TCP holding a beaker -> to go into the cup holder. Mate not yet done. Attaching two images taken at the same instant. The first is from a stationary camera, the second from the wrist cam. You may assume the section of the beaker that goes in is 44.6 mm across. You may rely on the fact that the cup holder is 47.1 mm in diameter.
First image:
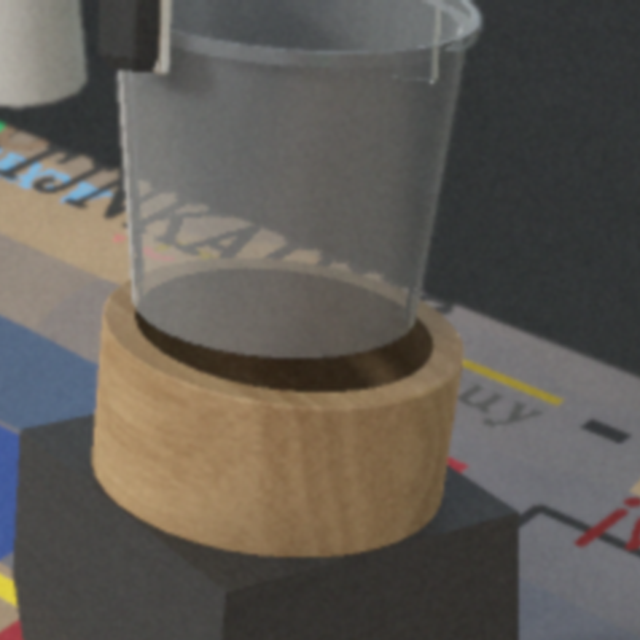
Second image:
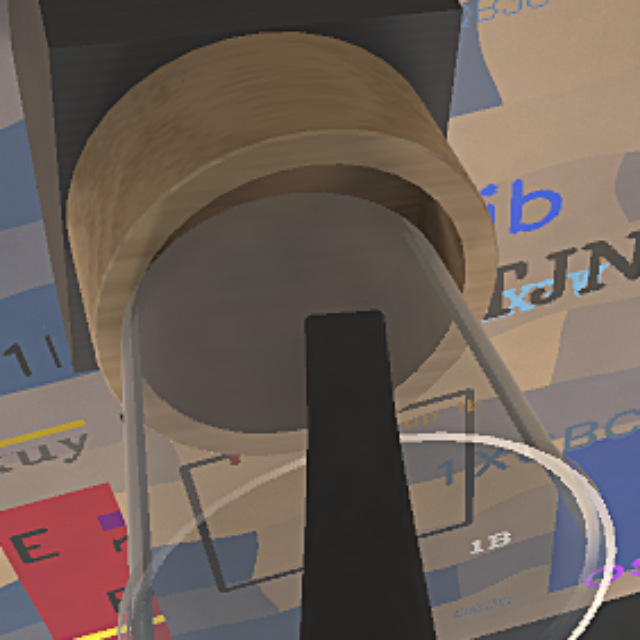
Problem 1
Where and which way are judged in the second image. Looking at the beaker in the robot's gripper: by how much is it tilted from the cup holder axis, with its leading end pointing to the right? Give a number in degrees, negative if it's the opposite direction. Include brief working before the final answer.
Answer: Leading end at (286, 326)
10 mm back along its center line: (302, 378)
If it were straight, that would be at (306, 376)
The difference has a component of 4.4 px to the left
At about 7.77 px/mm, that's 4.4 / 7.77 = 0.6 mm
Its rear end leans asin(0.6 / 10) = 3° that way, so its leading end points to the right
=> 3
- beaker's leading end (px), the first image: (274, 303)
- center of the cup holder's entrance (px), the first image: (285, 327)
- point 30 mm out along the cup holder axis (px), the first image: (306, 143)
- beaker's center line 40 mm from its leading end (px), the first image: (290, 49)
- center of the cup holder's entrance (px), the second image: (301, 308)
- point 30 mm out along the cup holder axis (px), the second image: (367, 466)
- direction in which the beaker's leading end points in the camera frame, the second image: [-0.20, -0.63, 0.75]
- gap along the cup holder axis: 3.0 mm
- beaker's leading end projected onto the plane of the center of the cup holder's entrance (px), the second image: (281, 312)
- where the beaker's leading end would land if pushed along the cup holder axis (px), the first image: (273, 320)
